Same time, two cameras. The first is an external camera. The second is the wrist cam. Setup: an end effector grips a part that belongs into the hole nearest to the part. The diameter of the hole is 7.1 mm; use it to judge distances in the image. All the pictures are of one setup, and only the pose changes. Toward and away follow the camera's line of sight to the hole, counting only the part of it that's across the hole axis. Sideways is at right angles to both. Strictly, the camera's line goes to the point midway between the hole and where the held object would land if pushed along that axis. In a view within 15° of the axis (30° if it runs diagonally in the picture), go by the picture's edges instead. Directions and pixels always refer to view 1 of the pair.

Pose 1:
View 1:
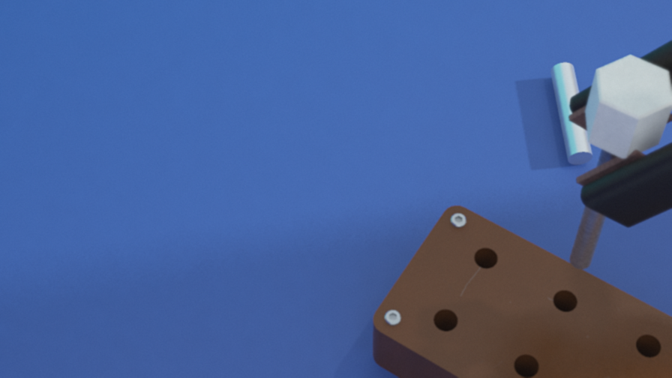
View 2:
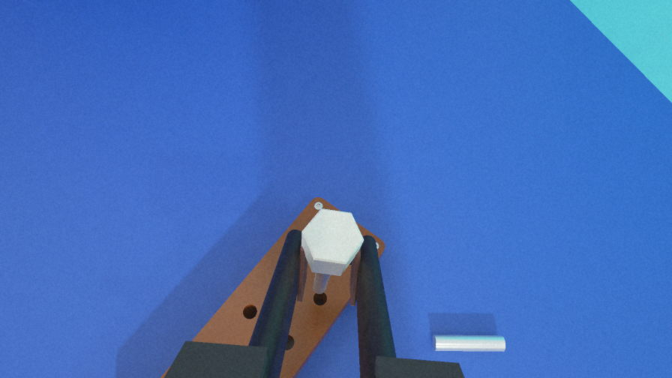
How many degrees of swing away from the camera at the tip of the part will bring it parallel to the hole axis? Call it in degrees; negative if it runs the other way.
+3
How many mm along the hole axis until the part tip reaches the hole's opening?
27.2 mm

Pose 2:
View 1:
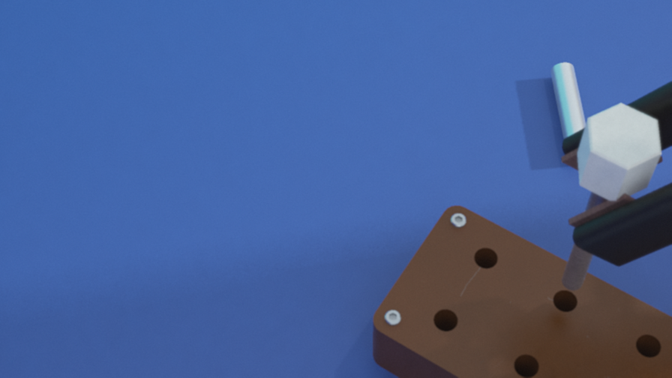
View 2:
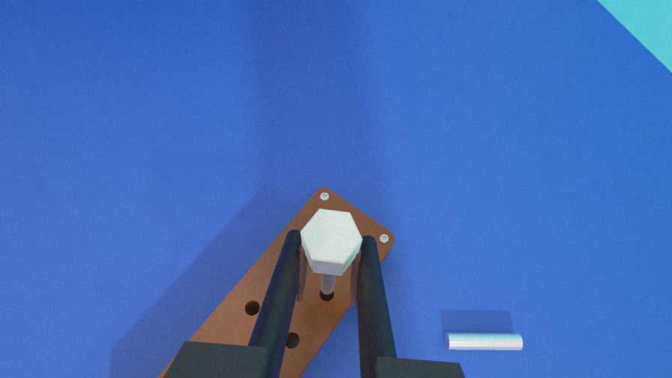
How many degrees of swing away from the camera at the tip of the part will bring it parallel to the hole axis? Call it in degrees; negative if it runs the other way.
0
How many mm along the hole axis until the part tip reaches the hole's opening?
13.3 mm

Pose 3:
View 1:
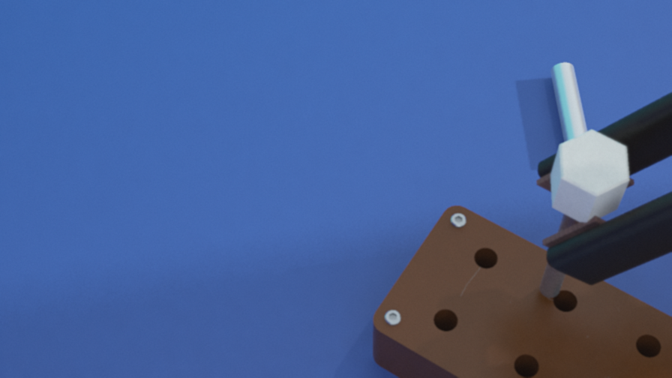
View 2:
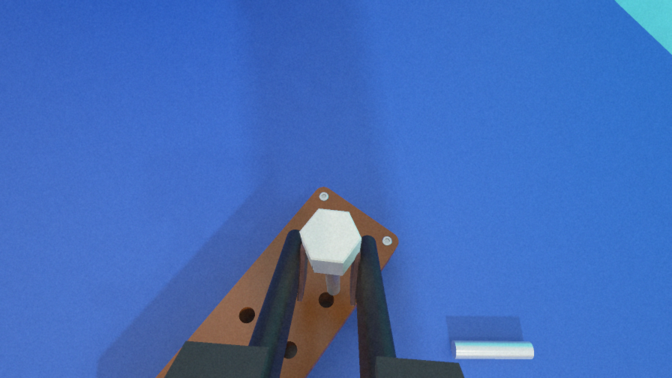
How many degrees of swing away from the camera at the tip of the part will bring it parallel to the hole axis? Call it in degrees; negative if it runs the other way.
-2
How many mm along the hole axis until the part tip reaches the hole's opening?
2.6 mm

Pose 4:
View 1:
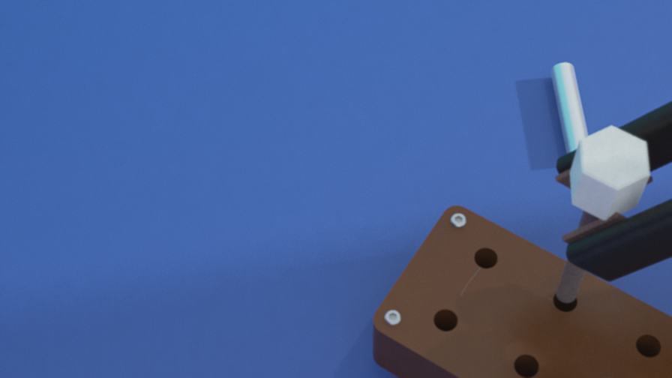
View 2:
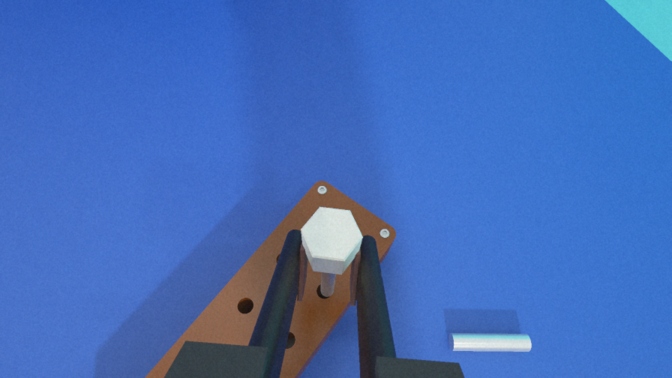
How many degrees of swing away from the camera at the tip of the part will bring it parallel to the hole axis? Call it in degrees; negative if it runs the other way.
0
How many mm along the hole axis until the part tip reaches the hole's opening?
2.3 mm

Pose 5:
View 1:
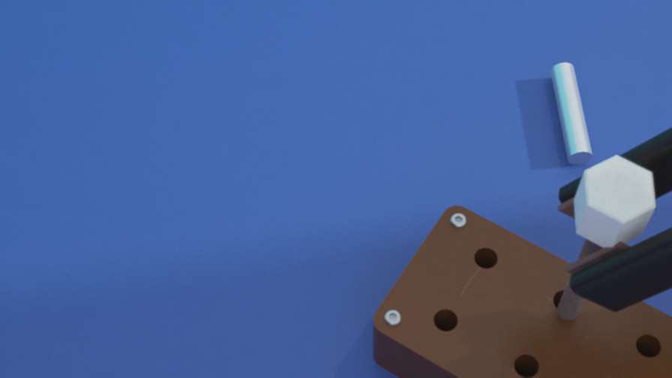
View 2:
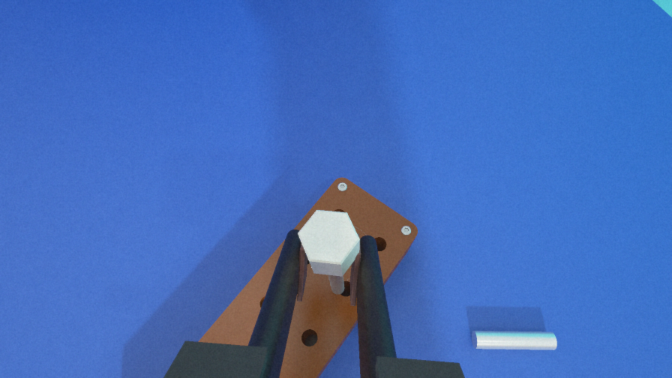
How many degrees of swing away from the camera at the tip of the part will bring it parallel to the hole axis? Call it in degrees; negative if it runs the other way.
-2
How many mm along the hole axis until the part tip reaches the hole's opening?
1.2 mm

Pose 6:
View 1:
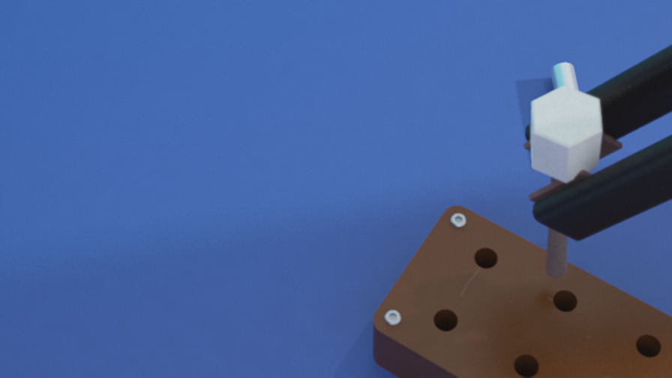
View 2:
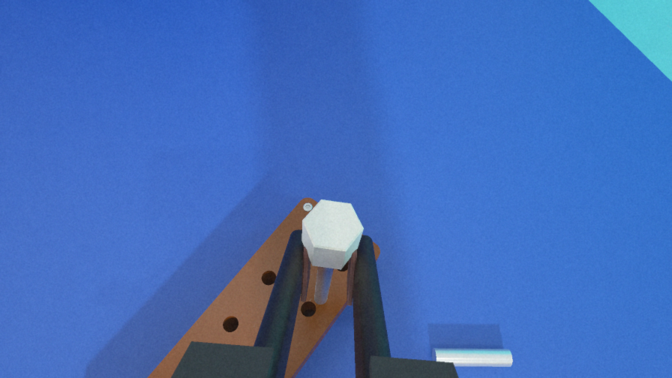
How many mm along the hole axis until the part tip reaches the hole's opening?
10.0 mm
